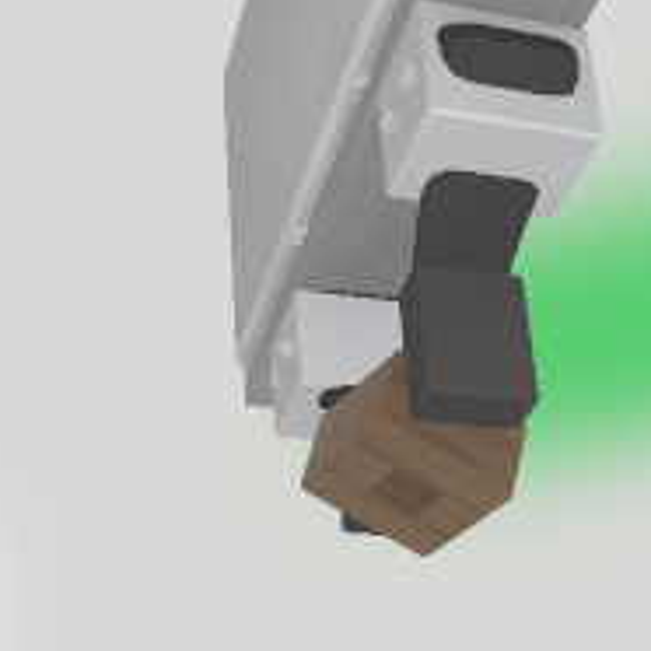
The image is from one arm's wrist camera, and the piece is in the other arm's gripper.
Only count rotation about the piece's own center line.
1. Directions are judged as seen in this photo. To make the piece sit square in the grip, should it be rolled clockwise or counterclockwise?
Counterclockwise
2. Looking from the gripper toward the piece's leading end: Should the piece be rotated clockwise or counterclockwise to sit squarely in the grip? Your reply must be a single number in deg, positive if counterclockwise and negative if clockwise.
-15.1
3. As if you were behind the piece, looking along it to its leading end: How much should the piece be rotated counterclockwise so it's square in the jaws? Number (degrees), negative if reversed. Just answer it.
-15.1
